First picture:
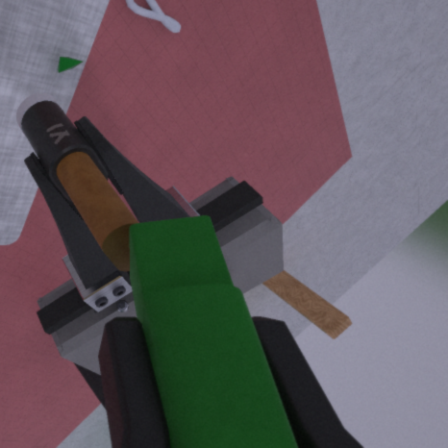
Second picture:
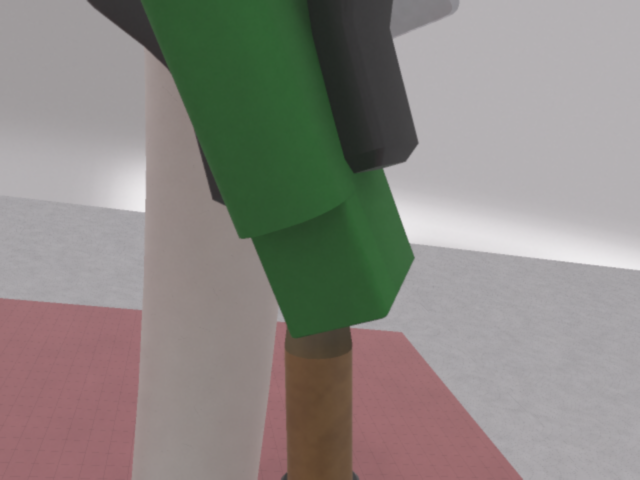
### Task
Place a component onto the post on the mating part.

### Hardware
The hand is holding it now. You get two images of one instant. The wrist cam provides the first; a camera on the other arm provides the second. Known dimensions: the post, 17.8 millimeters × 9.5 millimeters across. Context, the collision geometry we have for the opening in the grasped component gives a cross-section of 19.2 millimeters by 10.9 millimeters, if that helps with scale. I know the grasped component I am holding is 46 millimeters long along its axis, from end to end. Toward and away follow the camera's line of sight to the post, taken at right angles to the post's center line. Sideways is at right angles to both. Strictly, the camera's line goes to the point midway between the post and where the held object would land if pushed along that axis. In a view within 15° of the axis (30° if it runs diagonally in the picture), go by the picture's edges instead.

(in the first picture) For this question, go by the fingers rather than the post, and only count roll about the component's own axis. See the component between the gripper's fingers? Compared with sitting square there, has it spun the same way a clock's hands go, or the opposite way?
It has spun the opposite way to a clock's hands, by 12°.
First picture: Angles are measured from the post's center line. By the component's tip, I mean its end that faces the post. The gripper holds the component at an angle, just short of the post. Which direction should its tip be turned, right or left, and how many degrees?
Left, 20 degrees
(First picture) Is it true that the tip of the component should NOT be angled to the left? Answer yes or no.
no
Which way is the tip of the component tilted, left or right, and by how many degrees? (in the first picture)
Right, 20 degrees
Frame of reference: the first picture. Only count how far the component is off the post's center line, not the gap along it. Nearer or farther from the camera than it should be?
nearer
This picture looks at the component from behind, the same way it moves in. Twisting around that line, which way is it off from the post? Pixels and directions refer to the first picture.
Clockwise.
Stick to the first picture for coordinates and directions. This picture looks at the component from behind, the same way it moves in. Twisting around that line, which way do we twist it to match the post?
Counterclockwise.
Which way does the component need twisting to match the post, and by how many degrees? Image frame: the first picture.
Counterclockwise, 19°
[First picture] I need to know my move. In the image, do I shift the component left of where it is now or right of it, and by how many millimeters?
Left of it, 5.8 mm
